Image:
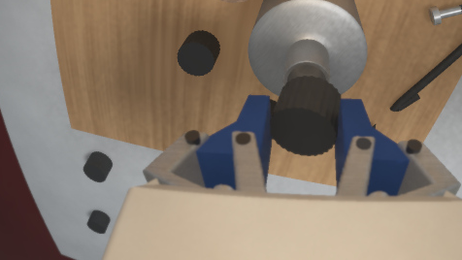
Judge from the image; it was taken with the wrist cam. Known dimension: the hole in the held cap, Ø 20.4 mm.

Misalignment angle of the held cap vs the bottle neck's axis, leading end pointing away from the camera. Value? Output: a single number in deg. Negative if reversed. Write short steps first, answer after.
If it were straight, the held cap would be seen about 36° from end-on
It's seen about 42° from end-on
Its back end leans 42 - 36 = 6° further from the camera, so its leading end points nearer to the camera
Answer: -6
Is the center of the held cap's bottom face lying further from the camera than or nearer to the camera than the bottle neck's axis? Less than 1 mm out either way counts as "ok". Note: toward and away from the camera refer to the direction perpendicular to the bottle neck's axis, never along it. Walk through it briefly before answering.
Leading end at (311, 101), bottle neck at (306, 81)
Gap along the axis ≈ 11.3 mm
Pushed straight on, it lands at (311, 84)
Its miss has a component of 2.8 px further from the camera
Scale that way ≈ 2.06 px/mm
Offset = 2.8 / 2.06 = 1.4 mm
Answer: Further
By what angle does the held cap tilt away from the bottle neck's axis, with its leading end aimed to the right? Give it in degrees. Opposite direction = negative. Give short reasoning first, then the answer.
Leading end at (311, 101)
10 mm back along its center line: (306, 119)
If it were straight, that would be at (311, 117)
The difference has a component of 4.9 px to the left
At about 2.78 px/mm, that's 4.9 / 2.78 = 1.8 mm
Its back end leans asin(1.8 / 10) = 10° that way, so its leading end points to the right
Answer: 10
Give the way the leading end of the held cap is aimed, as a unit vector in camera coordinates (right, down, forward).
[0.23, -0.69, 0.69]
